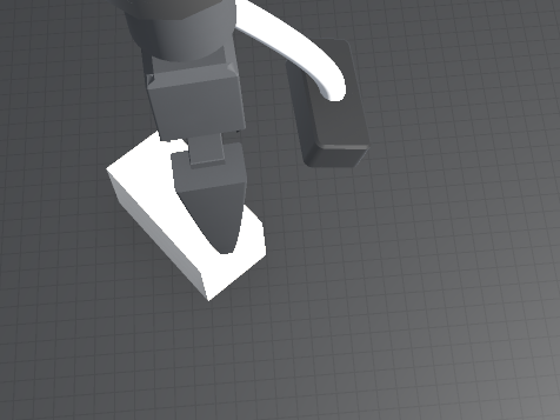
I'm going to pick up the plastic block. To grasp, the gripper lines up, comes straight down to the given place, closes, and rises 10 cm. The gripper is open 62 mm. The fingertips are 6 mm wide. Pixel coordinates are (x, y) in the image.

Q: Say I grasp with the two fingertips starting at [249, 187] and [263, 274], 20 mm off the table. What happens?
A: It slips out as the fingers close.
